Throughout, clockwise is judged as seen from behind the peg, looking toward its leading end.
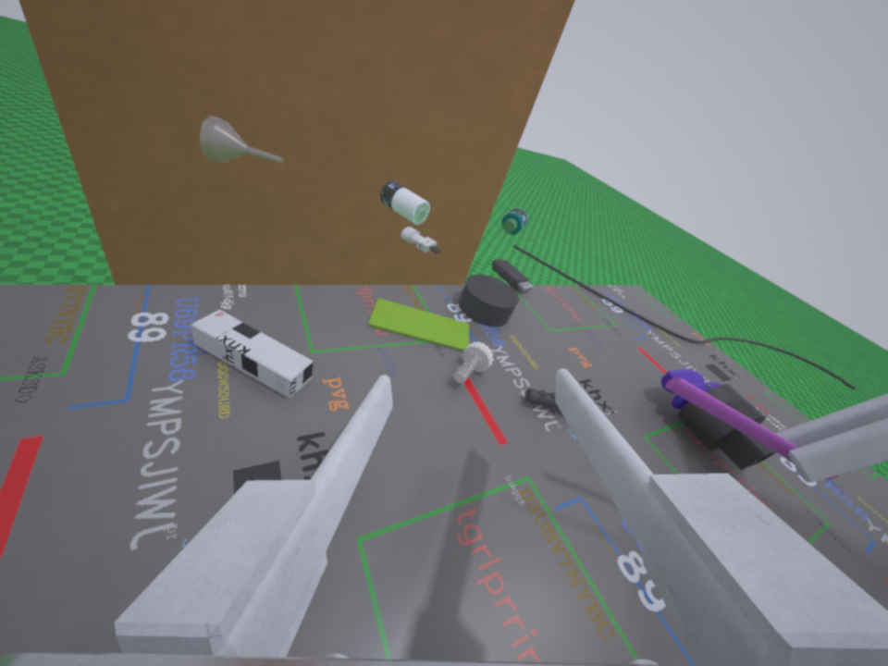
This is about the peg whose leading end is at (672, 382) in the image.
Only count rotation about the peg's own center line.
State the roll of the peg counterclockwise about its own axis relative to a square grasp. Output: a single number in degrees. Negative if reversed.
20
